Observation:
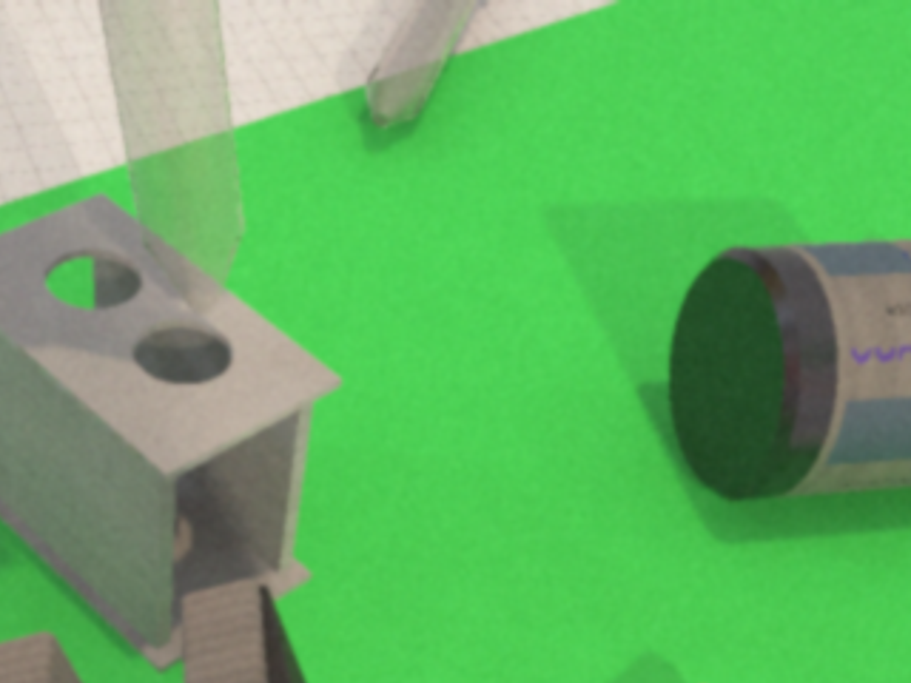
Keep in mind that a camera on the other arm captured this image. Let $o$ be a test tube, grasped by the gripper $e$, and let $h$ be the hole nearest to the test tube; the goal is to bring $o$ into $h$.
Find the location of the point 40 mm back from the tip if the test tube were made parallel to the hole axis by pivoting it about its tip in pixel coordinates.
(216, 58)

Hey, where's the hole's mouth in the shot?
(182, 351)

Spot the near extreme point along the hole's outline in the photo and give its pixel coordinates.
(181, 384)

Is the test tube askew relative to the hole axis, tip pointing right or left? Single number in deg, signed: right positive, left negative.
9

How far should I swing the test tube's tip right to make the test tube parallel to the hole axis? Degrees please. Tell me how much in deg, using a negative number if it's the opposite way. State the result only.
-9

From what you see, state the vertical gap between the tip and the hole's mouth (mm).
7.6 mm

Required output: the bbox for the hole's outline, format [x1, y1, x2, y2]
[132, 319, 233, 384]

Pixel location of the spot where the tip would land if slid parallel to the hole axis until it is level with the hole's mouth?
(201, 346)

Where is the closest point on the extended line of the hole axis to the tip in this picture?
(184, 312)

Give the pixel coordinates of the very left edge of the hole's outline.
(132, 348)

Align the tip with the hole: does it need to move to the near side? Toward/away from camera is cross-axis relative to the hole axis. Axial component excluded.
yes

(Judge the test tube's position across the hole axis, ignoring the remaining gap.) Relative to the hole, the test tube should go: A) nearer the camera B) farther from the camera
A

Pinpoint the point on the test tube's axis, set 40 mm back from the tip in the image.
(166, 59)

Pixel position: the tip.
(203, 306)
